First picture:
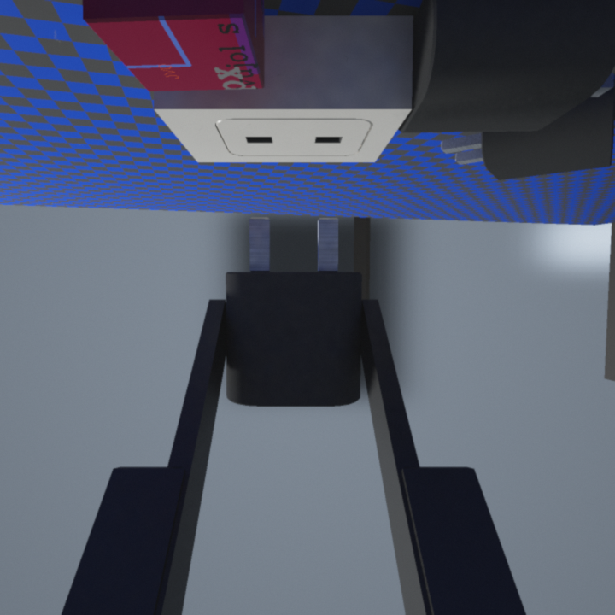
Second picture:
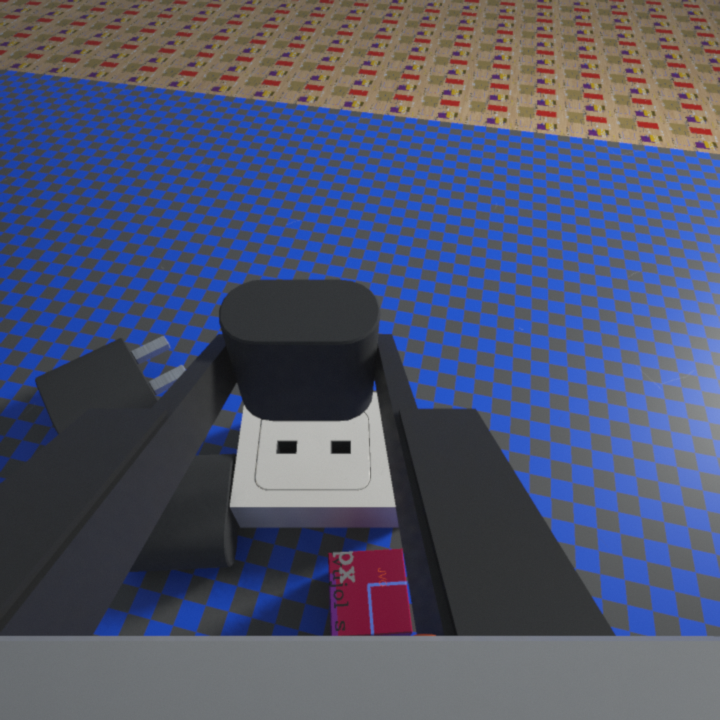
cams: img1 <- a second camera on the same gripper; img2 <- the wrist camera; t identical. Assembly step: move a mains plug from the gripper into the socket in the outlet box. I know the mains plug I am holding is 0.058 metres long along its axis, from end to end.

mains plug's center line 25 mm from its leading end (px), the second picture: (306, 378)
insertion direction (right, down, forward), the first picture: [0.00, -1.00, -0.06]

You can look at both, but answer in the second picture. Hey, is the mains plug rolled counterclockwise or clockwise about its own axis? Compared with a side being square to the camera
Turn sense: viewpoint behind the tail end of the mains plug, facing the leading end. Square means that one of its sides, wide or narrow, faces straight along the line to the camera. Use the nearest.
clockwise
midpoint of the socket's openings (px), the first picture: (293, 139)
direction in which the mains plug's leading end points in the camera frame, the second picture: [0.00, 0.60, 0.80]
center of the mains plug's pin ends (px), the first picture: (294, 218)

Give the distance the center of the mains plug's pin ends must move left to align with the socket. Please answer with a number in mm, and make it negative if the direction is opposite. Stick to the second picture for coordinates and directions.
0
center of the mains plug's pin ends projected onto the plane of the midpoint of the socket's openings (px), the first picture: (294, 139)
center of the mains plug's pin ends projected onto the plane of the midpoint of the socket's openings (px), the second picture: (313, 447)
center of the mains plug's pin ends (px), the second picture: (310, 417)
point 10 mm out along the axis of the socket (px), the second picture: (312, 435)
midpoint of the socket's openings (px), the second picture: (313, 447)
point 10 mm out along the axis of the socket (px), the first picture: (293, 171)

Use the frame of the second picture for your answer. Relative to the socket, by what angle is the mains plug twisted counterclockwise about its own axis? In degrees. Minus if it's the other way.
0

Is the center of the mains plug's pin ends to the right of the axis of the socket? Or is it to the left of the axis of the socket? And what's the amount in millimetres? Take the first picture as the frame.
0 mm
